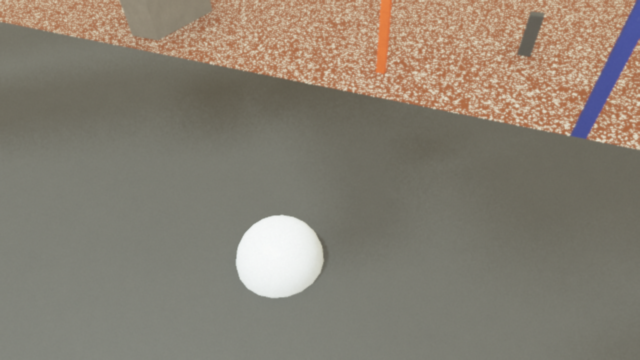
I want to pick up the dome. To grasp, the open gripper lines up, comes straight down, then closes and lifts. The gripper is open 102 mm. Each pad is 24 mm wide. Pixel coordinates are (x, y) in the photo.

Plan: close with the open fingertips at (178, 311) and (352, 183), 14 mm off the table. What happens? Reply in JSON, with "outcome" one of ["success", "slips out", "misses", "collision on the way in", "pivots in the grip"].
{"outcome": "slips out"}
